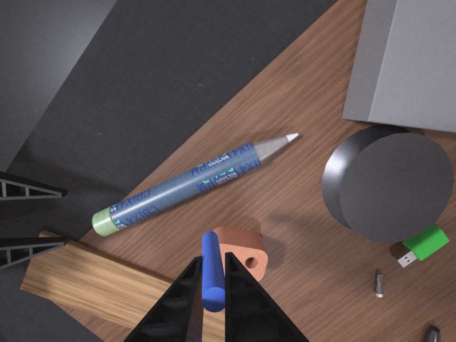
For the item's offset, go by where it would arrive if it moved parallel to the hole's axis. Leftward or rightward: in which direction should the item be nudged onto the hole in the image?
Rightward
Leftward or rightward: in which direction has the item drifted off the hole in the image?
Leftward
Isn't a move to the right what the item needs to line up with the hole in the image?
Yes
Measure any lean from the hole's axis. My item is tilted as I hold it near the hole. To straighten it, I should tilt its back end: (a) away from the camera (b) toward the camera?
a
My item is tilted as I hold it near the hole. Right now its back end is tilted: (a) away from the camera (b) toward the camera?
b
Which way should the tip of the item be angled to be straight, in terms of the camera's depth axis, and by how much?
Toward the camera, 9°
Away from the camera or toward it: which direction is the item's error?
Toward the camera.
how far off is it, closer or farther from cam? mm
closer, 38 mm
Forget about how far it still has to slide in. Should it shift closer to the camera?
No
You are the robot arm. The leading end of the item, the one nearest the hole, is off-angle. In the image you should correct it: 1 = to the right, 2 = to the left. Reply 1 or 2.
1
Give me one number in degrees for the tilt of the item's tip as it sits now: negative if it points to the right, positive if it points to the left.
+4°
